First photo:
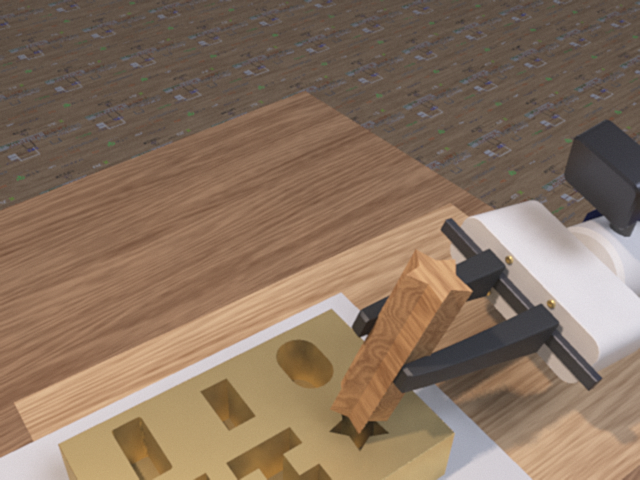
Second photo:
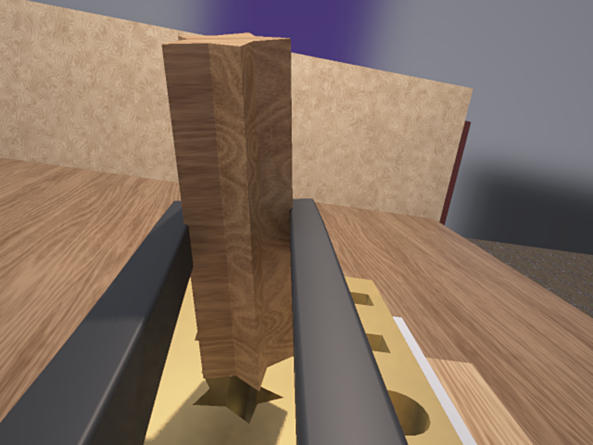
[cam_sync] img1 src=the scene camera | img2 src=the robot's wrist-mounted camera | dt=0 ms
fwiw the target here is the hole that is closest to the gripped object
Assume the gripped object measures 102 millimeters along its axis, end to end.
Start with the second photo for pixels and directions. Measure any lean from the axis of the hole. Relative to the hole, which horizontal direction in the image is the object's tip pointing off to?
Right
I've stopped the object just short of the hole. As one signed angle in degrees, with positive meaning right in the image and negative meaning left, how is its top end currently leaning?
-10°
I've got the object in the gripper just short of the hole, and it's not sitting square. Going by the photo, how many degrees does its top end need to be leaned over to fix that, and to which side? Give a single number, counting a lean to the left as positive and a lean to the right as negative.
-10°
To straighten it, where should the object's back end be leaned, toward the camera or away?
It should be leaned away from the camera.
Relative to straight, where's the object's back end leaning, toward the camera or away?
It's leaning toward the camera.
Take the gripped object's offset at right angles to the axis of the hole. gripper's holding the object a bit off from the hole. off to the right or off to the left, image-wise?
to the right
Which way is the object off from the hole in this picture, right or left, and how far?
Right, 1.4 mm
